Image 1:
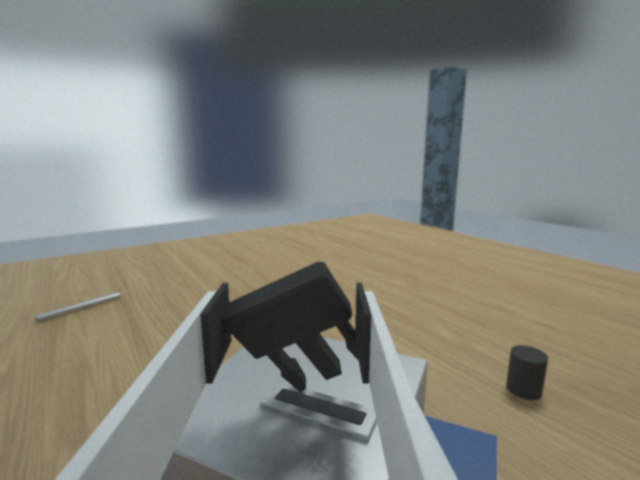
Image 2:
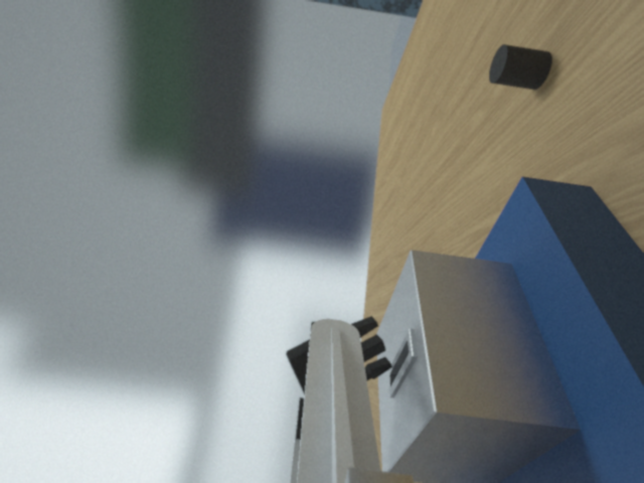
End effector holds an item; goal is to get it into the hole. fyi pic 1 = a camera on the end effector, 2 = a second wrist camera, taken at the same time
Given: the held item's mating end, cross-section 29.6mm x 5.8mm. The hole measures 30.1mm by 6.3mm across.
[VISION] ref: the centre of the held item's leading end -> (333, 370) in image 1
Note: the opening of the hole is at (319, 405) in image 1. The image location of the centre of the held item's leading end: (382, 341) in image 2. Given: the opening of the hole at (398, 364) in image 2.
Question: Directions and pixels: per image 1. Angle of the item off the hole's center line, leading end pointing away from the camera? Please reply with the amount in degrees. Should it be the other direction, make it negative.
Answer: 21

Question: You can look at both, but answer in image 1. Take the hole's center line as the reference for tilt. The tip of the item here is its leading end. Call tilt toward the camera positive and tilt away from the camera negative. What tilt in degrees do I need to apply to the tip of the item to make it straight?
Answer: +21°

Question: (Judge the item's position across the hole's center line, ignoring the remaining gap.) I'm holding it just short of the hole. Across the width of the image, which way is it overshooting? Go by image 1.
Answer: To the right.

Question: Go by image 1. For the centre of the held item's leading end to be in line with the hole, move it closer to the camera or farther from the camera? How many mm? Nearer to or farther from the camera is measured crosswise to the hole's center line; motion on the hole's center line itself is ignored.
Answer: 8 mm closer

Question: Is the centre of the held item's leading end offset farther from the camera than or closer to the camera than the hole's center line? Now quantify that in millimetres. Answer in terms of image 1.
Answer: 8 mm farther

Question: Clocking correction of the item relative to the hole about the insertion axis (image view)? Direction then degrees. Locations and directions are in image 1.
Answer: CW 24 deg

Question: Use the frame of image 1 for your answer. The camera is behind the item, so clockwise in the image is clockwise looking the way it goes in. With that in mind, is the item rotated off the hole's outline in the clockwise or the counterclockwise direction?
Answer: It's rotated off in the counterclockwise direction.

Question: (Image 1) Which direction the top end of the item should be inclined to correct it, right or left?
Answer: It should be inclined to the right.

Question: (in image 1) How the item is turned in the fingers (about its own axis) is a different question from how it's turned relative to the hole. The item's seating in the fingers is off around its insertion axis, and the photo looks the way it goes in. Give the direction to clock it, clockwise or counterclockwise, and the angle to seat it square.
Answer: clockwise, 5°
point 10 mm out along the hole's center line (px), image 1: (319, 377)
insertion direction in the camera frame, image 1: [0.00, 0.97, 0.25]
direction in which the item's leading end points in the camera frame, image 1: [0.45, 0.73, 0.51]
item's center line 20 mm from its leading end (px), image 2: (342, 362)
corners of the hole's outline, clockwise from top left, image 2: (407, 339), (409, 353), (390, 387), (389, 374)
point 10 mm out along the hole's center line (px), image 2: (375, 361)
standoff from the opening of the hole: 7 mm
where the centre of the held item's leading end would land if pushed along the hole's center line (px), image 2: (397, 343)
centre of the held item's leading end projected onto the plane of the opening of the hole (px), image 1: (333, 389)

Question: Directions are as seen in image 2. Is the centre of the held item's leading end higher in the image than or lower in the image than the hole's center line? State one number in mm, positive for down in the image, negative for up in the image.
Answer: -9
